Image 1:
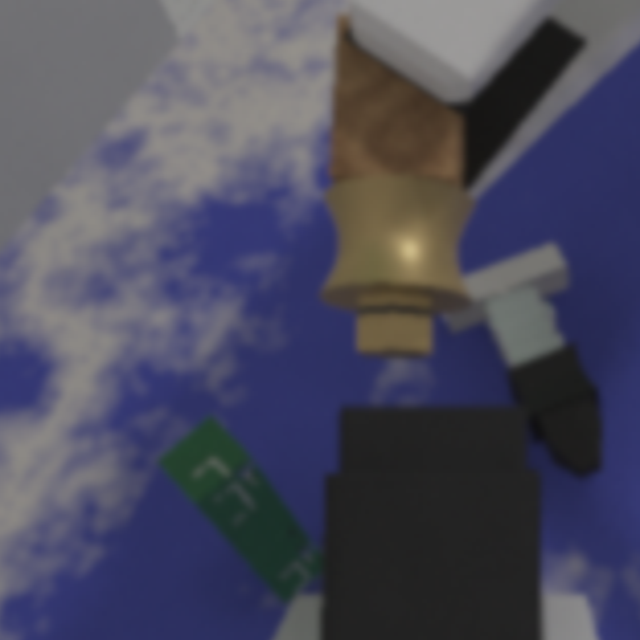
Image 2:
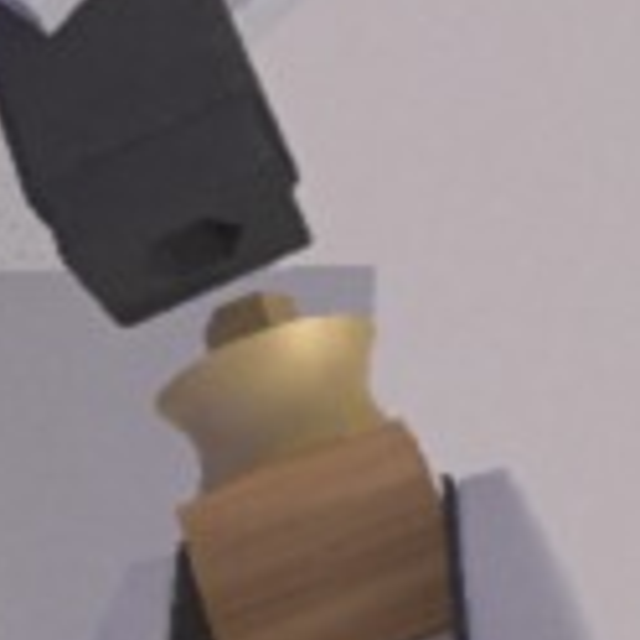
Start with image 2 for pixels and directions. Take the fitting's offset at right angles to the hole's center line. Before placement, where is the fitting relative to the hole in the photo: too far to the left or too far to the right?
It's too far to the right.
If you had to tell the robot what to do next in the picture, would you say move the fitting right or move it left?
I'd say move it left.
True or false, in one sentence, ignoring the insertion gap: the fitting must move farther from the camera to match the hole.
False, it must not move farther from the camera.
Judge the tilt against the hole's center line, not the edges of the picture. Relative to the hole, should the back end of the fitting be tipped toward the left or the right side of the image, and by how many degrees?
Toward the right side, 3 degrees
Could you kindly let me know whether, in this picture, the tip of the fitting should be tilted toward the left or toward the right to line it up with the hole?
The tip should be tilted toward the left.
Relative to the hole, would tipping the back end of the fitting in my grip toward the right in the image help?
Yes
